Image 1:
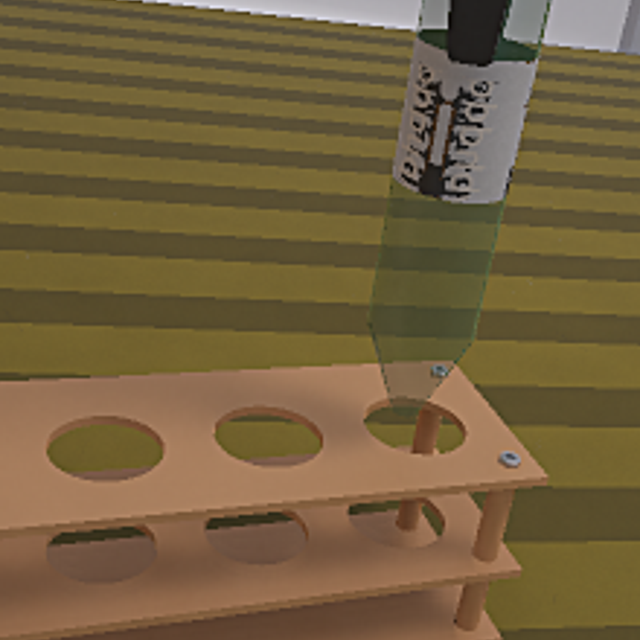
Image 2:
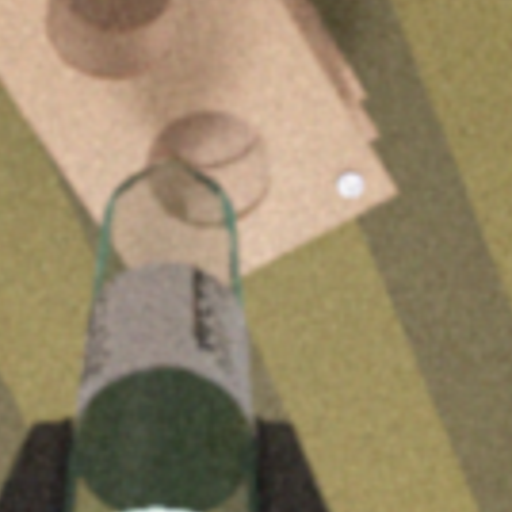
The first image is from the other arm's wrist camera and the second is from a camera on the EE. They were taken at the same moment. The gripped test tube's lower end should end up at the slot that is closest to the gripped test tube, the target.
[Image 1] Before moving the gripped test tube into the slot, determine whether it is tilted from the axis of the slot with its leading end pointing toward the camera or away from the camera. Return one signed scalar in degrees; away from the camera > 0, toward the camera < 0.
0
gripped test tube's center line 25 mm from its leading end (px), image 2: (168, 253)
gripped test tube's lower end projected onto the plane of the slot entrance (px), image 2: (171, 156)
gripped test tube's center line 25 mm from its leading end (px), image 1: (428, 288)
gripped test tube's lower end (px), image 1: (404, 409)
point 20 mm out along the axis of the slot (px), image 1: (434, 333)
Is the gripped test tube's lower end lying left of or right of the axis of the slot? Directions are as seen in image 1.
left
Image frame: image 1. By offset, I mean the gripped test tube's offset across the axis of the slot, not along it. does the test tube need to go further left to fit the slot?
no
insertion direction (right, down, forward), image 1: [-0.14, 0.86, 0.49]
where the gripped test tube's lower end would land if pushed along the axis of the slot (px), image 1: (398, 437)
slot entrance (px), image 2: (208, 170)
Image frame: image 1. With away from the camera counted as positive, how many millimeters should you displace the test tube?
6 mm
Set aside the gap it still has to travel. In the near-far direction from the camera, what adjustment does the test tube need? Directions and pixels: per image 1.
Move it farther from the camera.
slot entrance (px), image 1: (415, 425)
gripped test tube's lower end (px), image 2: (171, 173)
